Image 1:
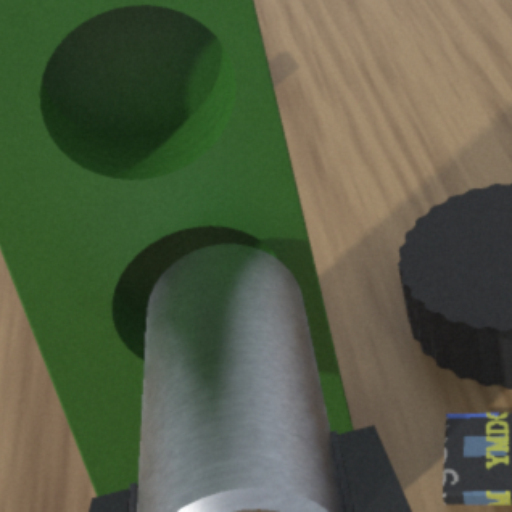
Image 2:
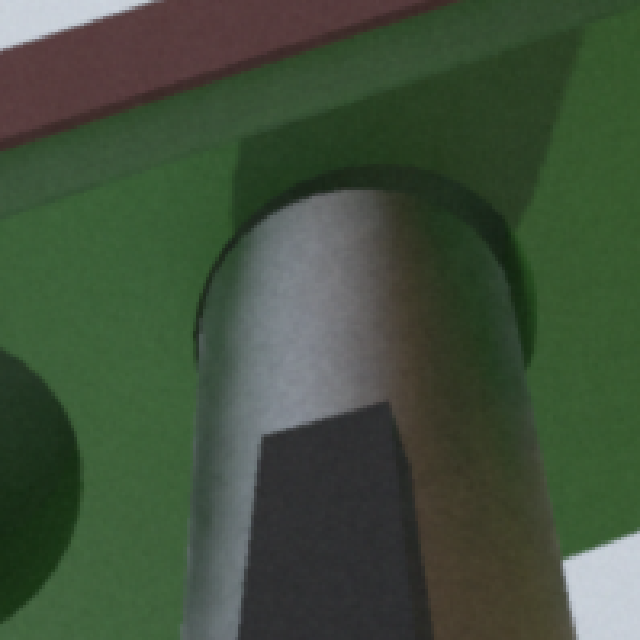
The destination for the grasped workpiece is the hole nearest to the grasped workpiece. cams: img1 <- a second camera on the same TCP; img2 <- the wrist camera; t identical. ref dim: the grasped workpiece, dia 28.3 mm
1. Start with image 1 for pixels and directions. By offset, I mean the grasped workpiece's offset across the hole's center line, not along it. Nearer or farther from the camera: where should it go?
farther

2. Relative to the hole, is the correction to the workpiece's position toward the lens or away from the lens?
Away from the lens

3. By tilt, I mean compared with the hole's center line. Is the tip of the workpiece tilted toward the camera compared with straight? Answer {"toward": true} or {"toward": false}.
{"toward": false}

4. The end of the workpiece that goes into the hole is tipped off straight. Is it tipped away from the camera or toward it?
away

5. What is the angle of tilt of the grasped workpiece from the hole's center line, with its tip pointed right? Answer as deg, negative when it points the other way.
6
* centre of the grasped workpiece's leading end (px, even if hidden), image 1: (225, 309)
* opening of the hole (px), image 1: (200, 300)
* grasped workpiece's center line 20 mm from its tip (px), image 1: (230, 375)
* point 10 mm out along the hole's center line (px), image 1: (208, 335)
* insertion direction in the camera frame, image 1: [-0.23, -0.39, 0.89]
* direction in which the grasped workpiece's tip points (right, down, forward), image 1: [-0.11, -0.29, 0.95]
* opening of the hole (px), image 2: (368, 329)
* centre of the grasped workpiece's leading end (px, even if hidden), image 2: (357, 318)
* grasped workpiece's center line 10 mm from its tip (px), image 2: (361, 381)
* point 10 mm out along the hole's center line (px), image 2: (385, 377)
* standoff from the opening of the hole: 5 mm
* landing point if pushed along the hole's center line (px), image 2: (349, 293)
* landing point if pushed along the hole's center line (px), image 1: (220, 291)
